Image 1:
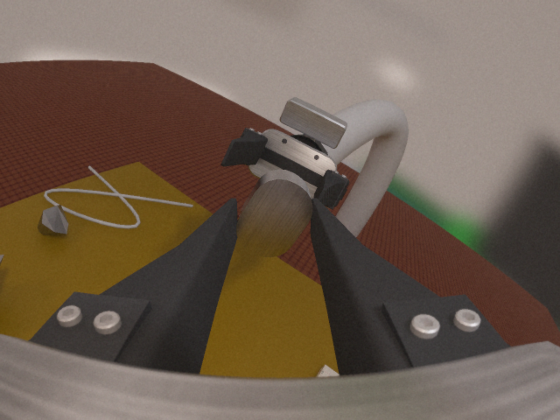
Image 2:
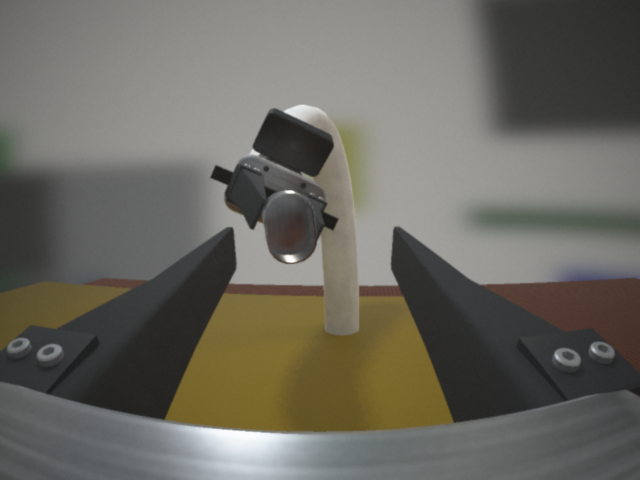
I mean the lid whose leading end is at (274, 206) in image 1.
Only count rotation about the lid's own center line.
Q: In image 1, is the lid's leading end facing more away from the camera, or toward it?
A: Away

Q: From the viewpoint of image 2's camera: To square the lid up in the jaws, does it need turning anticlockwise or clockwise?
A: Clockwise

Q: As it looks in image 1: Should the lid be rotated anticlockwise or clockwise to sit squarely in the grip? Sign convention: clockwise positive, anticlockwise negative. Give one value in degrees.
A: -32
